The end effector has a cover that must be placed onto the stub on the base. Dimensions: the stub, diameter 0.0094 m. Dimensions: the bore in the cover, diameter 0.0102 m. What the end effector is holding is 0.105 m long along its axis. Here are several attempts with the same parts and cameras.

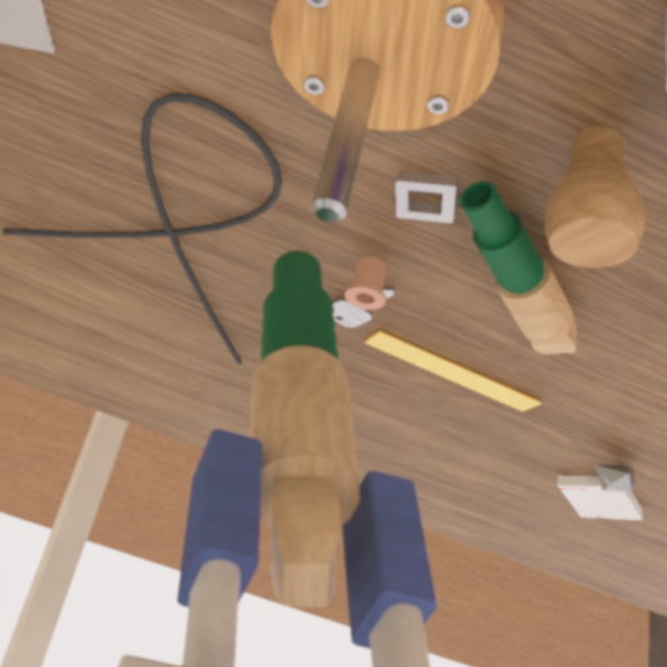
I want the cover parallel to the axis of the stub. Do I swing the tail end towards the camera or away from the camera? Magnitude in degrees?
28.2° away

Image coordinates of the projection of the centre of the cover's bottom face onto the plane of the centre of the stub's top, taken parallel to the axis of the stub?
x=301, y=253

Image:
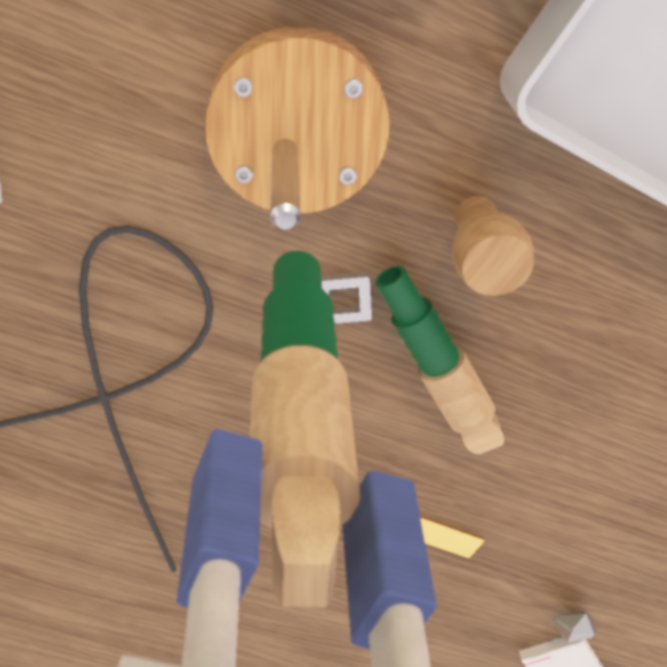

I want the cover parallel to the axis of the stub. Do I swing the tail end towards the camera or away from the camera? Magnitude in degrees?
0.0°

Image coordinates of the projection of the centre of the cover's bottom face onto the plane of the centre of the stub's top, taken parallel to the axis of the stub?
x=295, y=229

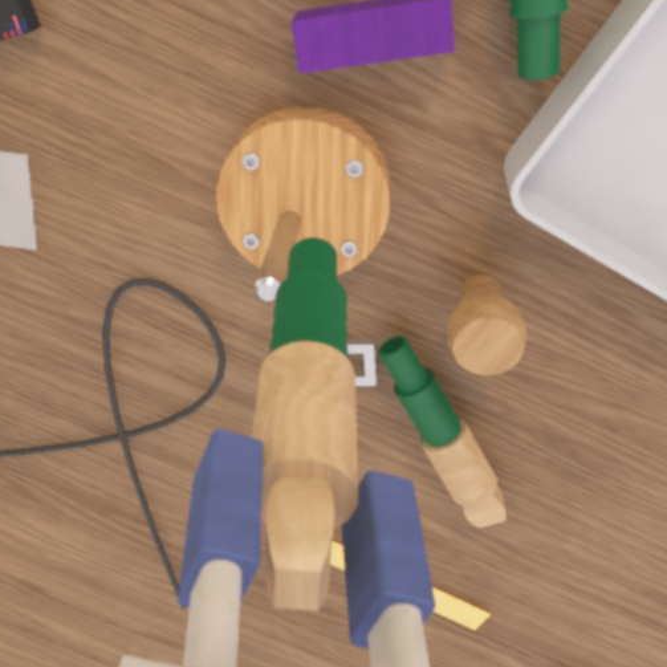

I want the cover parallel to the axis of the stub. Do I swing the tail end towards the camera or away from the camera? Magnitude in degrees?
4.2° towards

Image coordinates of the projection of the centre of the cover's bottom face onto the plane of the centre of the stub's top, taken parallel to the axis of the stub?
x=321, y=220

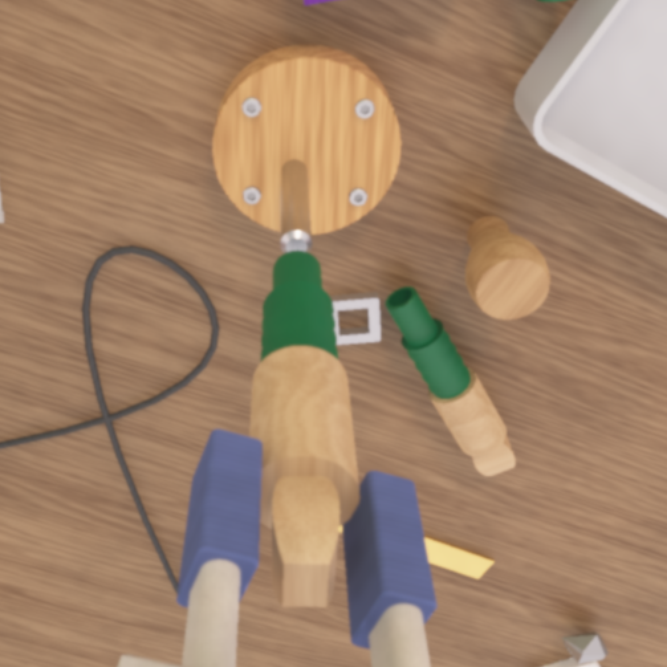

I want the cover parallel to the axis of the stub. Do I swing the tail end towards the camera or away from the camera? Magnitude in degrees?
0.0°

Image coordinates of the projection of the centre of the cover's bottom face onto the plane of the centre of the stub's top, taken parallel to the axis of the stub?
x=296, y=247

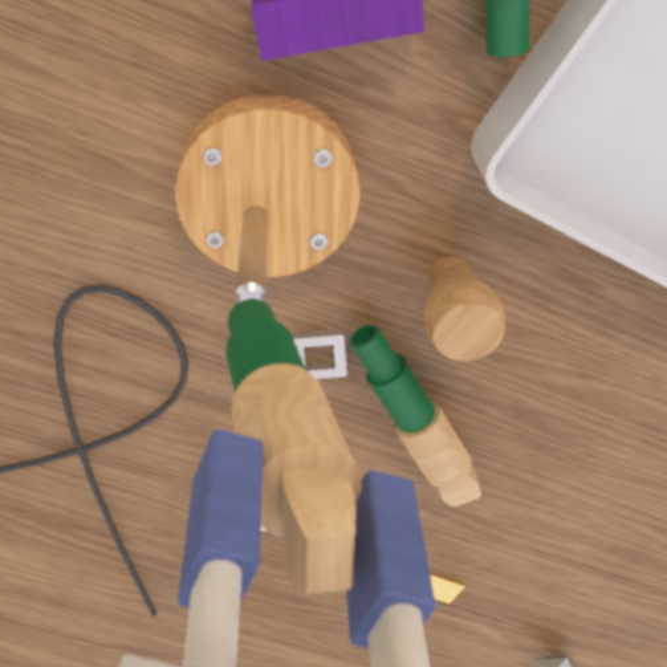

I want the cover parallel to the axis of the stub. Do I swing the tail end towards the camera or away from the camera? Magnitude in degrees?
11.4° away

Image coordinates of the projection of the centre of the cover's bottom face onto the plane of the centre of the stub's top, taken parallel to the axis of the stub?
x=252, y=295

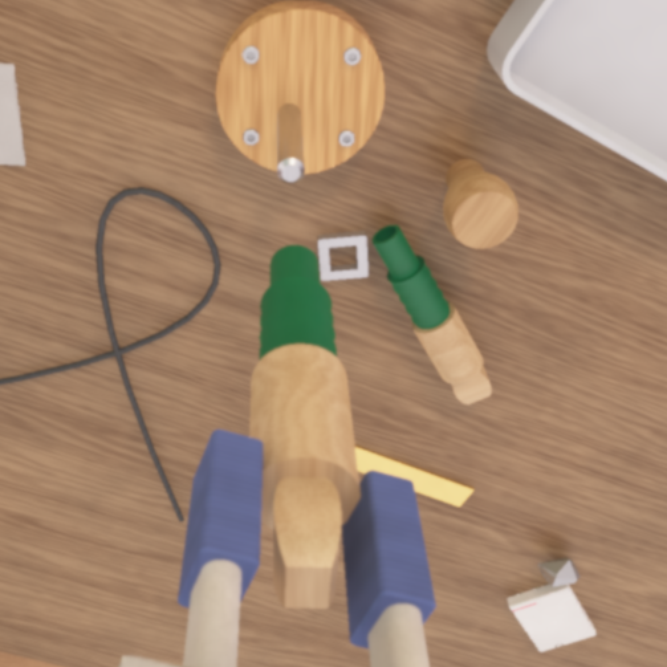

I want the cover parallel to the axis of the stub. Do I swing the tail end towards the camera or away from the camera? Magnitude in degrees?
0.7° towards

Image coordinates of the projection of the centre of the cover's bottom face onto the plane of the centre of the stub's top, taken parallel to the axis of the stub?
x=291, y=180

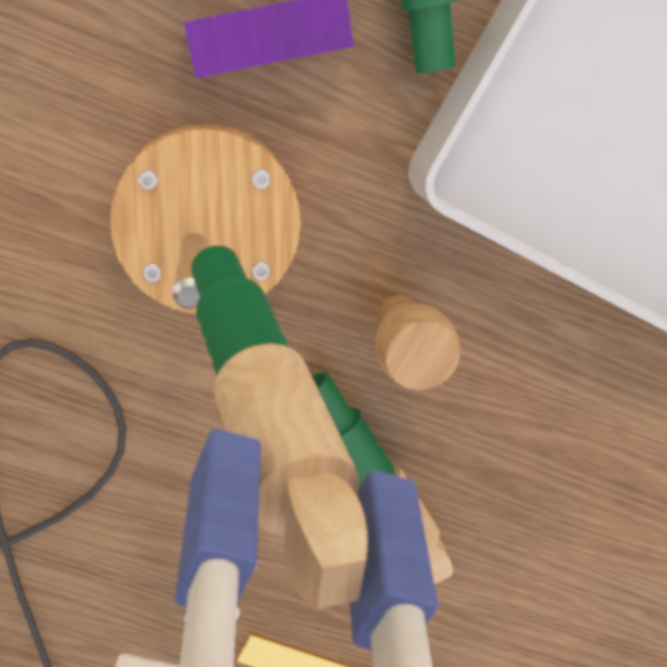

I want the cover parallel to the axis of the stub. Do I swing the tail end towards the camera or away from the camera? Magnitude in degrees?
14.8° towards

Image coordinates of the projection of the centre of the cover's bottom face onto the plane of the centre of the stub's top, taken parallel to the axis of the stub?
x=215, y=262

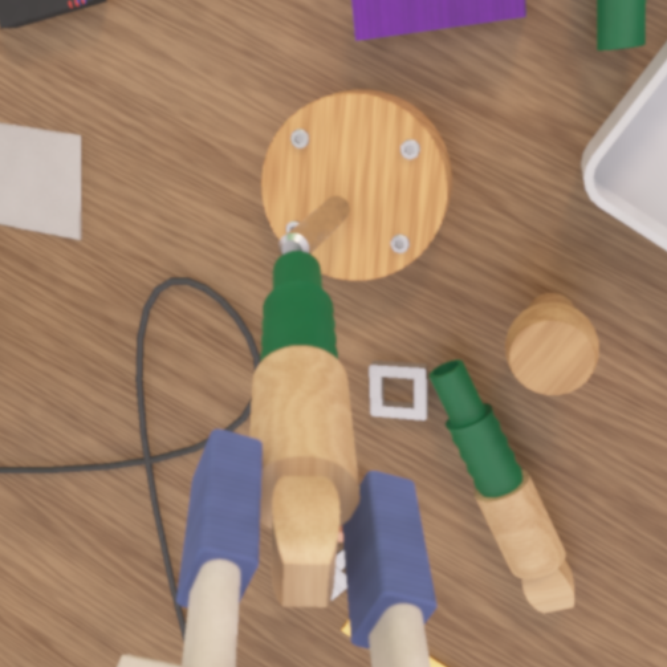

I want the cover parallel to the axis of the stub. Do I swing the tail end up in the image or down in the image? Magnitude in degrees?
13.1° up

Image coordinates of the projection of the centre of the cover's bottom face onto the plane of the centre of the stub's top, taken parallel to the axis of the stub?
x=304, y=263
